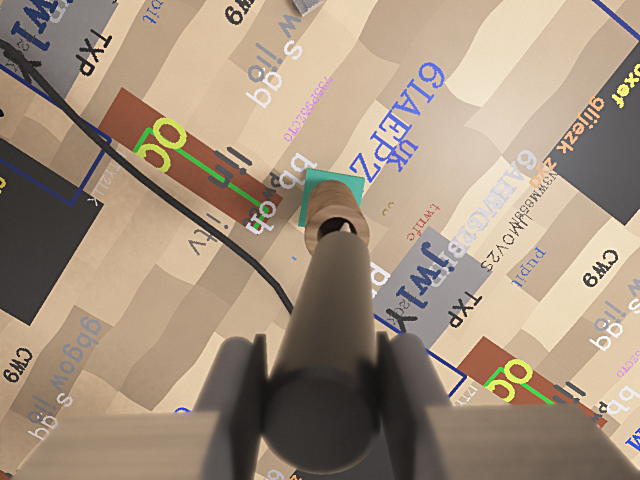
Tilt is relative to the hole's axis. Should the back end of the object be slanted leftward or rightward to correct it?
It should be slanted rightward.
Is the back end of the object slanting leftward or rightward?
It slants leftward.
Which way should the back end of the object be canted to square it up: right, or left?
It should be canted right.
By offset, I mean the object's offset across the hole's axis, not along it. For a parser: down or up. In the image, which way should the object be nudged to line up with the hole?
down
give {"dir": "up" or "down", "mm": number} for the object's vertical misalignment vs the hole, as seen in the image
{"dir": "up", "mm": 5.3}
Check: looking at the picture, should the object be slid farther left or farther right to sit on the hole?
Farther left
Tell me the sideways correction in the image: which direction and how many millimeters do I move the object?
Left, 2.9 mm
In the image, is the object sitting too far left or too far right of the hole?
Right
